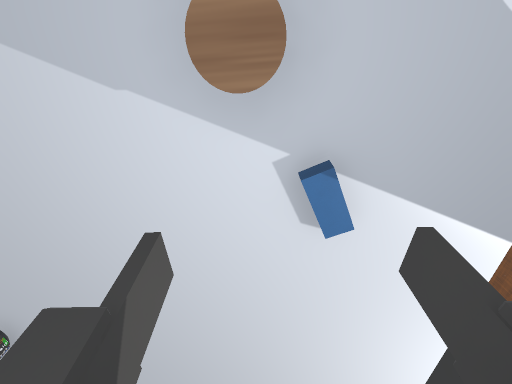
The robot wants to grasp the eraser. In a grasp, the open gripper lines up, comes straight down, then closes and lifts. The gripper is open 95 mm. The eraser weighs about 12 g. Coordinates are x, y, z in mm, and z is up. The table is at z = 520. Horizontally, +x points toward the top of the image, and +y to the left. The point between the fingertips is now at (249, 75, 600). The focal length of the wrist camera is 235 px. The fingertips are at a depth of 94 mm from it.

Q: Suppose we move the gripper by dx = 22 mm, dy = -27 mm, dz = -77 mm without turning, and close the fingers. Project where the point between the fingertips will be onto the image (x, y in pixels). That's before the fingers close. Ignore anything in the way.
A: (318, 137)

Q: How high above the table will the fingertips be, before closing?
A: 3 mm

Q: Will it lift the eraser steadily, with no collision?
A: No.
